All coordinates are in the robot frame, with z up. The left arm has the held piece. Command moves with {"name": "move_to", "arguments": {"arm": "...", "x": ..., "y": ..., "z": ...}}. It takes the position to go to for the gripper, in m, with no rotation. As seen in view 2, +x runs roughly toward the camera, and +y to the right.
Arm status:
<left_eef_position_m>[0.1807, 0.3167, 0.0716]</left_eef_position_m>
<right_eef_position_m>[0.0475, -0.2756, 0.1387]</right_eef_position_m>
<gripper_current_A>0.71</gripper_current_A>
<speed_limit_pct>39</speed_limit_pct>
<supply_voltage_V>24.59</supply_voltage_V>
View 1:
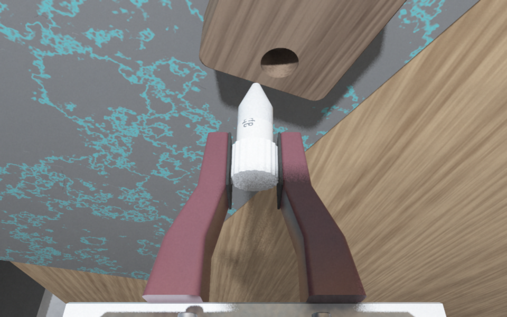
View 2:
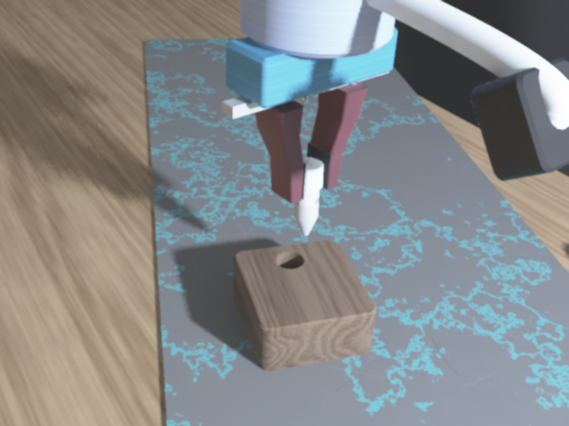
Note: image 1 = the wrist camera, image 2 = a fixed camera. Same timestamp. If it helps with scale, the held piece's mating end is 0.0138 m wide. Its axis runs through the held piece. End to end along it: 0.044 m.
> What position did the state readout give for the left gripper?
[0.1807, 0.3167, 0.0716]
